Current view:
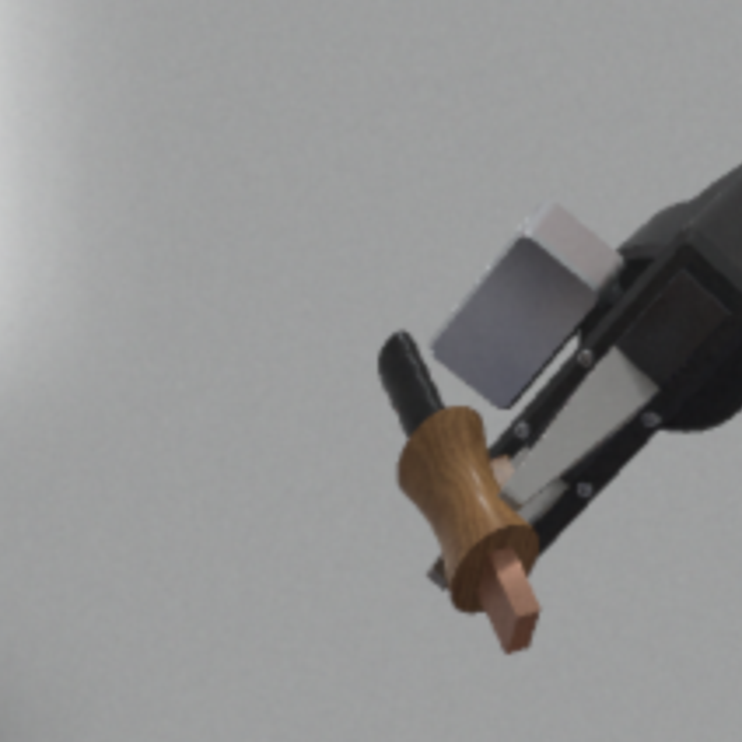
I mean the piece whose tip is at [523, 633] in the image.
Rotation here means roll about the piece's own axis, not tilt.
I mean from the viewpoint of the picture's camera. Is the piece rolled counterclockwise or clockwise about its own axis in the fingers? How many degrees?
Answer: Counterclockwise, 27 degrees

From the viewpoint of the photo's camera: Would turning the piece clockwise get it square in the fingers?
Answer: Yes

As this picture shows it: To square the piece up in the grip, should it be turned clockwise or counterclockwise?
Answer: Clockwise

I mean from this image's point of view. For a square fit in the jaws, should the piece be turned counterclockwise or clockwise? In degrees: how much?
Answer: Clockwise, 27 degrees
